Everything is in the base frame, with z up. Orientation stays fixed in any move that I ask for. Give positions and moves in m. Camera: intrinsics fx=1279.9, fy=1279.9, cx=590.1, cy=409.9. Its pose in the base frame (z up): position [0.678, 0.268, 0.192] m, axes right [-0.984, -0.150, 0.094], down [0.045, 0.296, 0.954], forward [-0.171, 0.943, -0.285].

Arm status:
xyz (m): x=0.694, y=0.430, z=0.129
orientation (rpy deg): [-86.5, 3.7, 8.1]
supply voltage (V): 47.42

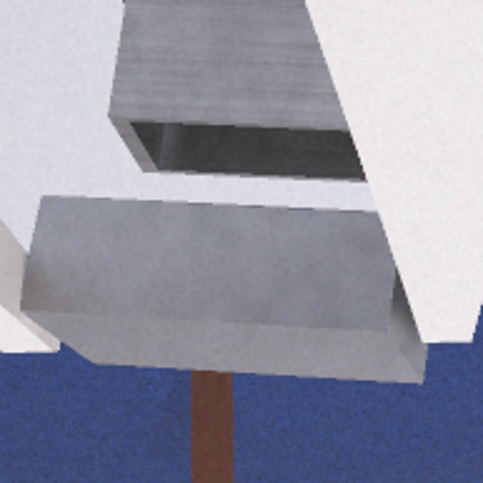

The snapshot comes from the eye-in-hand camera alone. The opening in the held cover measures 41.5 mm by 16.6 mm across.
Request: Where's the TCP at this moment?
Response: x=0.694, y=0.430, z=0.129
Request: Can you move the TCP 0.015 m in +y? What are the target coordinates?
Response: x=0.694, y=0.445, z=0.129
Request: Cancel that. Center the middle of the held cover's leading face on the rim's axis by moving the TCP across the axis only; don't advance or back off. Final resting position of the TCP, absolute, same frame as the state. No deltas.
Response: x=0.693, y=0.437, z=0.129
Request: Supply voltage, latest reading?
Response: 47.42 V
